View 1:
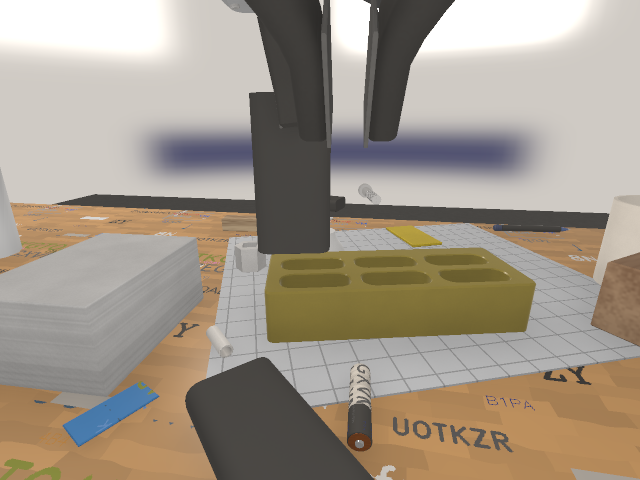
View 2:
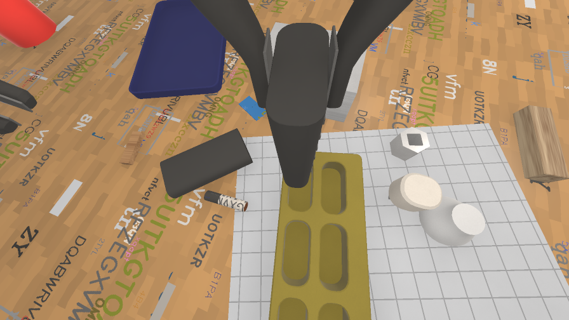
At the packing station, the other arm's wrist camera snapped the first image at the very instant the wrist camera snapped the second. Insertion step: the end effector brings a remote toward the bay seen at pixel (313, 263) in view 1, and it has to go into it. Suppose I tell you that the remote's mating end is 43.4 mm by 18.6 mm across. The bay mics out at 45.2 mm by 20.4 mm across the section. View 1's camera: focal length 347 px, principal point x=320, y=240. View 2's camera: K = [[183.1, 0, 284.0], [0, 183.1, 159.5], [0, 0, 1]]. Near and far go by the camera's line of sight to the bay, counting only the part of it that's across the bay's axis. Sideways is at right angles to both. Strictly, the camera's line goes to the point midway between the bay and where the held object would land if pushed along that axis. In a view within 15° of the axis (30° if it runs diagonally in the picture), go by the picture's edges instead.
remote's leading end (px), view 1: x=294, y=248
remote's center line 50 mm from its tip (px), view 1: x=292, y=165
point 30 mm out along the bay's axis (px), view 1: x=312, y=223
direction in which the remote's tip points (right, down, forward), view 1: [0.00, 0.95, 0.31]
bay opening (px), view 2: x=333, y=186
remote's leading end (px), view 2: x=297, y=160
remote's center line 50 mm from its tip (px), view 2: x=298, y=126
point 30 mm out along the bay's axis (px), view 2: x=341, y=177
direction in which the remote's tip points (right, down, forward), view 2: [0.06, 0.35, 0.94]
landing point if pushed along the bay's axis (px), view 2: x=297, y=169
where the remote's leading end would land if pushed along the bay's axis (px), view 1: x=295, y=282

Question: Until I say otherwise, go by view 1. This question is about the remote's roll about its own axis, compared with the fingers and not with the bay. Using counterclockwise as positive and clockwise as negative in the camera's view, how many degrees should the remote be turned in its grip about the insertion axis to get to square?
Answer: +3.4°

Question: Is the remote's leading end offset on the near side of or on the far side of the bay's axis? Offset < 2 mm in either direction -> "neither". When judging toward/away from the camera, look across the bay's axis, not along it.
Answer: near side

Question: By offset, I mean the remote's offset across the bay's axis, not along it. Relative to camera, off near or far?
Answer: Near

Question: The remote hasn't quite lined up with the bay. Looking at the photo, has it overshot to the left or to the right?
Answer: It has overshot to the left.

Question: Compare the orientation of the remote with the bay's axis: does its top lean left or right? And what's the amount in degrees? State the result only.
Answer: right, 0.2 degrees
